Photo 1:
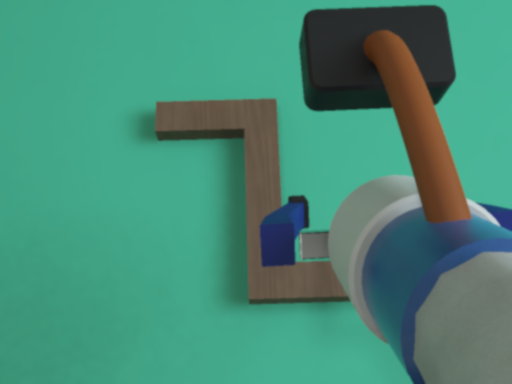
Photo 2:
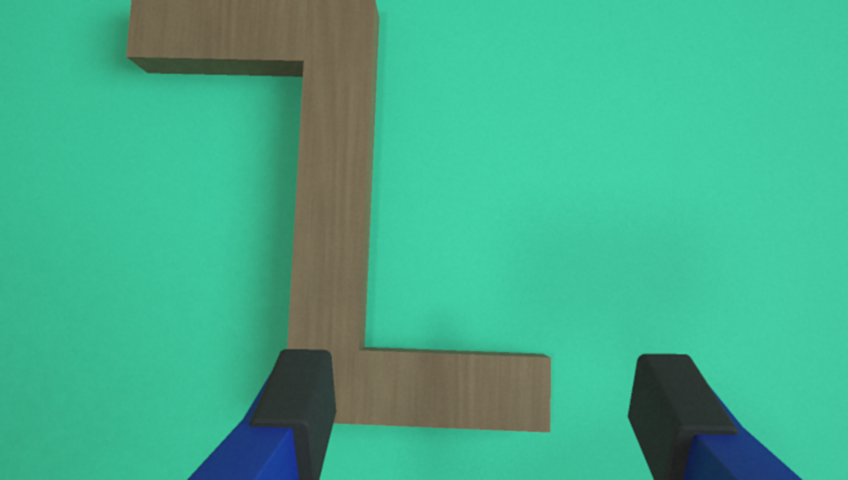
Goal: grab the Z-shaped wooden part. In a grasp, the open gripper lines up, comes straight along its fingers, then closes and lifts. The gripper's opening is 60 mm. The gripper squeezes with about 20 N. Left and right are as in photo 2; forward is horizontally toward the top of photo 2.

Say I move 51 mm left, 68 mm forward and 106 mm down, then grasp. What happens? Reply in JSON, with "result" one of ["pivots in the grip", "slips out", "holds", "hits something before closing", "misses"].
{"result": "holds"}

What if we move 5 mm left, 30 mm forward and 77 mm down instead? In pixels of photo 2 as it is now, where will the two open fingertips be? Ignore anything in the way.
[361, 262] and [539, 263]

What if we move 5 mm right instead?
[359, 382] and [657, 387]

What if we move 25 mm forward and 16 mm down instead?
[348, 264] and [604, 266]

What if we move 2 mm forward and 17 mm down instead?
[347, 366] and [607, 369]

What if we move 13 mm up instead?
[321, 393] and [655, 397]

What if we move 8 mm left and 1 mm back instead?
[294, 387] and [590, 391]
